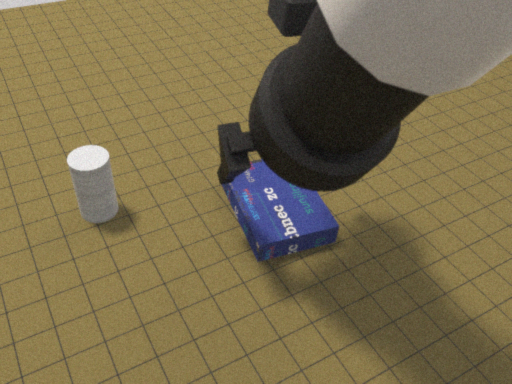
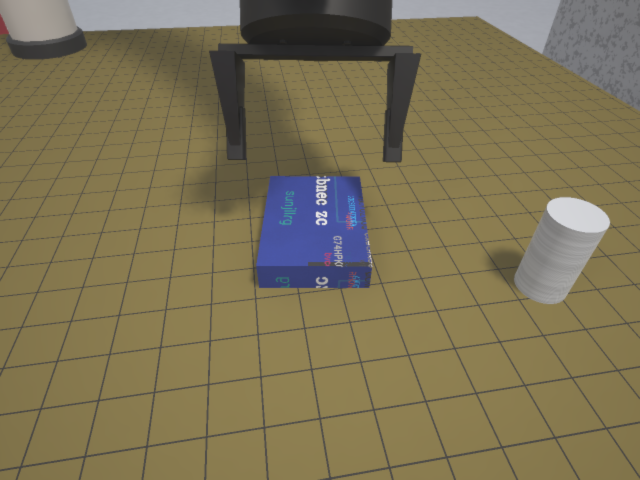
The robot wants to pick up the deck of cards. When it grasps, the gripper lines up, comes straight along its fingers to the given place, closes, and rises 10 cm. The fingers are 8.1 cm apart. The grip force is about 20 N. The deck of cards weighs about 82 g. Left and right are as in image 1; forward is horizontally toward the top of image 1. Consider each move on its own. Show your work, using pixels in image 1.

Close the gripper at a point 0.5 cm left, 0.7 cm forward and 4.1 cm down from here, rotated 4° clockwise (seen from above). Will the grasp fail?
Open fingertips: (223, 206) and (321, 192)
Their height above the table: 1.2 cm
Way in: clear.
The fingers overlap it by 0.8 cm from their tips.
Width at the pads: 6.4 cm
Once gripped, the pads press on it about 5° from head-on.
Weight: about 82 g
Center of mass: (275, 203)
The pads can hold that.
Answer: No.

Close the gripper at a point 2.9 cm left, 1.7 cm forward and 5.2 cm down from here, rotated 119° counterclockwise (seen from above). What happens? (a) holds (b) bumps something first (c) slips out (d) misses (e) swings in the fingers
Open fingertips: (207, 176) and (280, 225)
Their height above the table: 0.1 cm
Way in: a finger hits the deck of cards at (302, 207).
Answer: b

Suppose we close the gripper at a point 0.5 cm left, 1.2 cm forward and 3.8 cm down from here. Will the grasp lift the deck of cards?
Open fingertips: (225, 202) and (320, 184)
Their height above the table: 1.5 cm
Way in: clear.
The fingers overlap it by 0.6 cm from their tips.
Width at the pads: 6.3 cm
Once gripped, the pads press on it head-on.
Weight: about 82 g
Center of mass: (275, 203)
The pads can hold that.
Answer: Yes

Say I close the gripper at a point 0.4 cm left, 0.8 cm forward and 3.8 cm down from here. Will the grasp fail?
Open fingertips: (226, 206) and (322, 187)
Their height above the table: 1.5 cm
Way in: clear.
The fingers overlap it by 0.5 cm from their tips.
Width at the pads: 6.3 cm
Once gripped, the pads press on it head-on.
Weight: about 82 g
Center of mass: (275, 203)
The pads can hold that.
Answer: No
